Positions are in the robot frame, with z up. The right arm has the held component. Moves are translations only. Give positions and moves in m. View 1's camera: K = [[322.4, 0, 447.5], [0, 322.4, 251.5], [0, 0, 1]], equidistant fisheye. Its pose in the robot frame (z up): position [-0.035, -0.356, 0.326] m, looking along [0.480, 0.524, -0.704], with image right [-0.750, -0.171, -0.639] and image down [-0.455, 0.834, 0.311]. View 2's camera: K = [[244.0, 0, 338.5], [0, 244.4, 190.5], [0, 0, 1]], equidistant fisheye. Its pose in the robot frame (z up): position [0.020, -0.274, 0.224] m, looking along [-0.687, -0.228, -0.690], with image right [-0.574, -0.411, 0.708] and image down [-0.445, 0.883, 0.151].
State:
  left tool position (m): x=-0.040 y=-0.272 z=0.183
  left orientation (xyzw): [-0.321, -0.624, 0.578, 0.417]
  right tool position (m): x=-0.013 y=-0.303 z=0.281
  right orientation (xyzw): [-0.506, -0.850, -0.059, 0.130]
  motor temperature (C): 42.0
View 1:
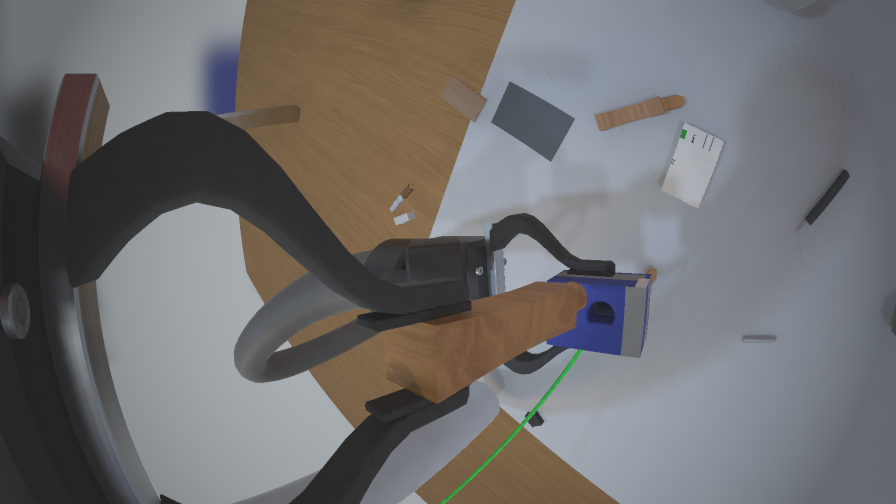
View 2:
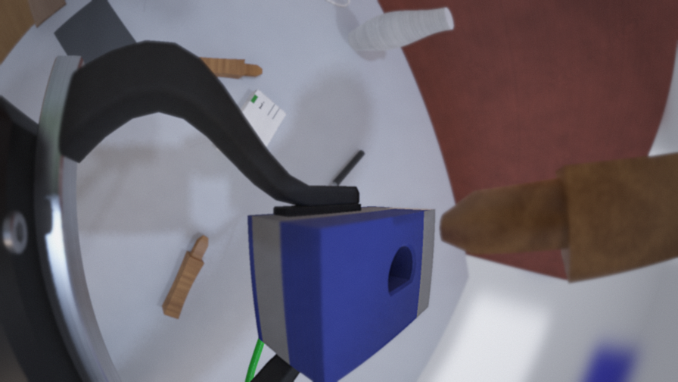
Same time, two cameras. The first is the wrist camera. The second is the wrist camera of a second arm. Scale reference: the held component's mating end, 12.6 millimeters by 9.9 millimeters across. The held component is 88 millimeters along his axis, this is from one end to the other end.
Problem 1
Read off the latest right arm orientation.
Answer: [-0.506, -0.850, -0.059, 0.130]

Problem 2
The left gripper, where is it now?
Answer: x=-0.040 y=-0.272 z=0.183

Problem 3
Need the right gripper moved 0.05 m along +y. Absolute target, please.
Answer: x=-0.013 y=-0.253 z=0.281
